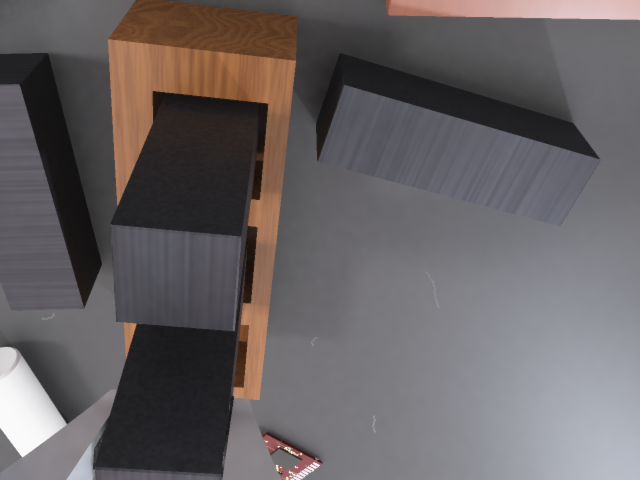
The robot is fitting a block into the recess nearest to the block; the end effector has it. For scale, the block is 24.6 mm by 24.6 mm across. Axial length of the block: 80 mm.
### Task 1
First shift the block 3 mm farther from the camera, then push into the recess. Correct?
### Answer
No. That move goes the wrong way. Move the block 3 mm closer to the camera. Then guide it straight in.
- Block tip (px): (204, 270)
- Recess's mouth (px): (205, 262)
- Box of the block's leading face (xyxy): [163, 233, 247, 304]
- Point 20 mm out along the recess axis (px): (196, 306)
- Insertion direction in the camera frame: [-0.02, -0.58, 0.82]
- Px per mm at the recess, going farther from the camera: 2.6
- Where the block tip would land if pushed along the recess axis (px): (204, 270)
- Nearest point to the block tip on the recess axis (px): (205, 263)
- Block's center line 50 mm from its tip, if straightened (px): (179, 397)
